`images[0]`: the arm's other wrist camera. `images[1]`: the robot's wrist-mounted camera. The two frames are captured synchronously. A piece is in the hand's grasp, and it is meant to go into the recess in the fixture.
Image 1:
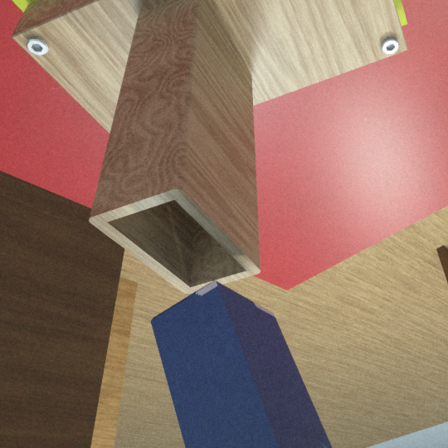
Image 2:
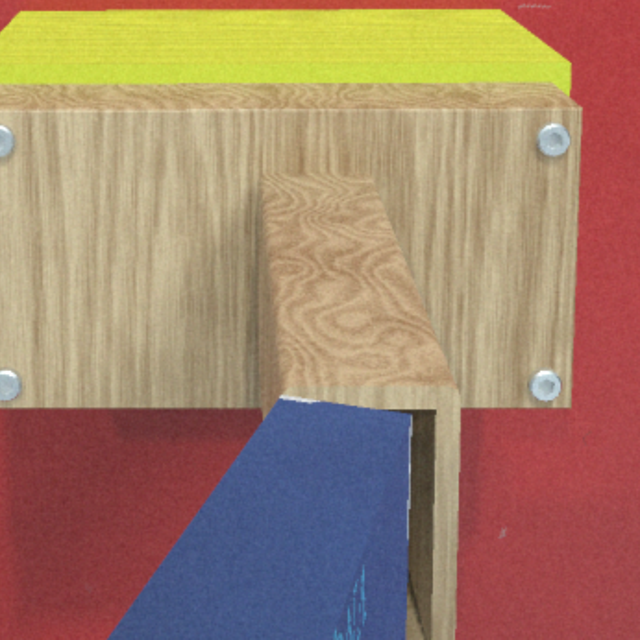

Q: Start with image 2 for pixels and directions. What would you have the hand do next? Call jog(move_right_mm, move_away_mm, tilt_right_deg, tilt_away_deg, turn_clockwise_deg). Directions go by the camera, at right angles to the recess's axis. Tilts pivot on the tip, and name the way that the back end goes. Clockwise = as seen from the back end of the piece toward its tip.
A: jog(3.3, 8.5, 14, 14, -1)
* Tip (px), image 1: (218, 314)
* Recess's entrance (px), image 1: (183, 248)
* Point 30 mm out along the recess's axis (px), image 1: (171, 397)
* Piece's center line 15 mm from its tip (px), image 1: (244, 384)
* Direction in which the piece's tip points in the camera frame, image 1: [-0.44, -0.69, 0.57]
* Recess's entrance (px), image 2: (369, 536)
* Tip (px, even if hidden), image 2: (342, 550)
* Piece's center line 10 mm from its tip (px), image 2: (323, 598)
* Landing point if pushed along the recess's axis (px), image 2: (329, 475)
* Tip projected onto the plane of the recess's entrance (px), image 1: (219, 258)
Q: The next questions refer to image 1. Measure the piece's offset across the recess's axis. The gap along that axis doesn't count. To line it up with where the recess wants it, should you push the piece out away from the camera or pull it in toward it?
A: Pull in
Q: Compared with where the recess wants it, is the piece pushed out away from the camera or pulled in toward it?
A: Pushed out
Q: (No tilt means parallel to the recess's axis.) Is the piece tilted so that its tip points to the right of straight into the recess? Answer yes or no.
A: no
